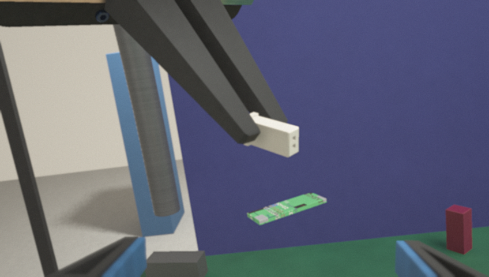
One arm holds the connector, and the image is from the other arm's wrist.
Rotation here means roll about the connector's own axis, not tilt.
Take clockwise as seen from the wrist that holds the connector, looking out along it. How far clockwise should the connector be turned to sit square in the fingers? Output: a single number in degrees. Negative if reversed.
-5
